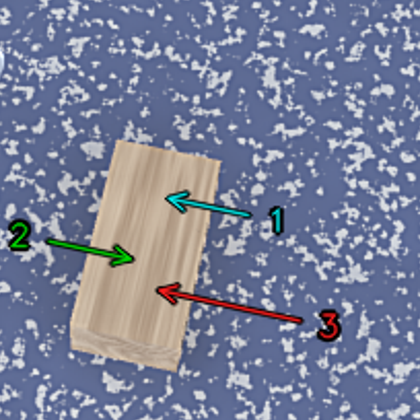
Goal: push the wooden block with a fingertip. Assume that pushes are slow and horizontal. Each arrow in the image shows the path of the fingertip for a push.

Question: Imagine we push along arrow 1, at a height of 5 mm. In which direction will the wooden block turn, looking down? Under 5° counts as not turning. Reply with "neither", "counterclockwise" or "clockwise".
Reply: counterclockwise
